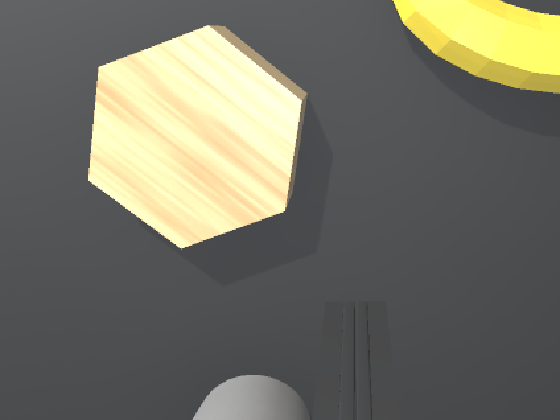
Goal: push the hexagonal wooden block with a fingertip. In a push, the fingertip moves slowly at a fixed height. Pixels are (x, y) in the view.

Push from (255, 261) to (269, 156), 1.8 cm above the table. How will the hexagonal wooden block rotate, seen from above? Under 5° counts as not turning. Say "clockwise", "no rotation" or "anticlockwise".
anticlockwise
